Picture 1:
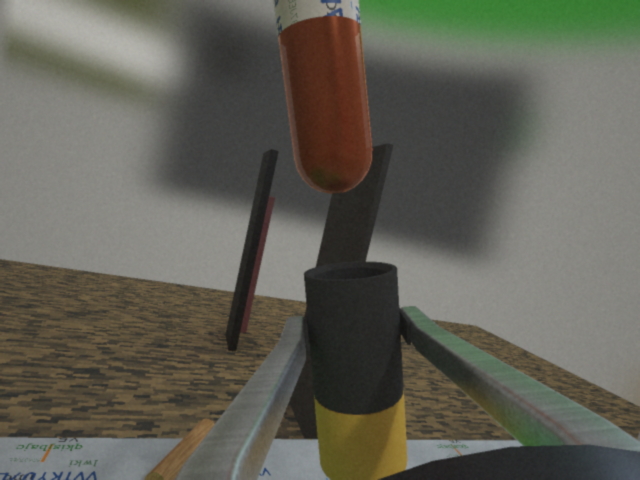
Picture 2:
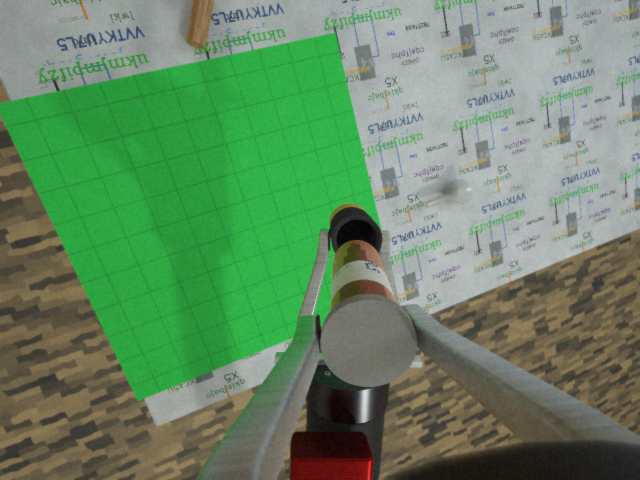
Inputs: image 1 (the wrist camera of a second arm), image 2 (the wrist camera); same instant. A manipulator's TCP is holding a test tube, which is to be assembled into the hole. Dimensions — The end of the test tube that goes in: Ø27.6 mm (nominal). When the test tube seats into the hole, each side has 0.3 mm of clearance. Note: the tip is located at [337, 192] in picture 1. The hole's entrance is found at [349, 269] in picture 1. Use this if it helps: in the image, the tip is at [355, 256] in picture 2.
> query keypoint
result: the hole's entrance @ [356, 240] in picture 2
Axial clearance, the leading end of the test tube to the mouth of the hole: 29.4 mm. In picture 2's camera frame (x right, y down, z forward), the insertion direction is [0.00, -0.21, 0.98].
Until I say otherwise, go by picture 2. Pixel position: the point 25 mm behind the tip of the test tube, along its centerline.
[357, 269]

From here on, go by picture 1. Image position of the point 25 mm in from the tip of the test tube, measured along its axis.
[329, 120]

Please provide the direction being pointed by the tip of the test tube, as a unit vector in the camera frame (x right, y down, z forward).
[0.12, 0.98, 0.17]

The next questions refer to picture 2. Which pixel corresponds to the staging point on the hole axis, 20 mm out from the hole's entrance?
[359, 246]

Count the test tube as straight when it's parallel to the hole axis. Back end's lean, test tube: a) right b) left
b

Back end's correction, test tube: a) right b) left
a

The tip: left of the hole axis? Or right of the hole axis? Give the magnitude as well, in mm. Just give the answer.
3.2 mm left

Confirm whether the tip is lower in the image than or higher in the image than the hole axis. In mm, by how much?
4.8 mm lower

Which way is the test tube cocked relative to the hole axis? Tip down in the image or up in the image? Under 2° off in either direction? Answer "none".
up

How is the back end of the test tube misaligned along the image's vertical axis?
Tilted down

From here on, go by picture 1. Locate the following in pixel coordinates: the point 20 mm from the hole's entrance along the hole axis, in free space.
[346, 217]

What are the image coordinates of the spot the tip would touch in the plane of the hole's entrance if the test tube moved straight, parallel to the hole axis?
[343, 273]

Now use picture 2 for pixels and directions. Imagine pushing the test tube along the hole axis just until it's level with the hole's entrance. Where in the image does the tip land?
[352, 246]
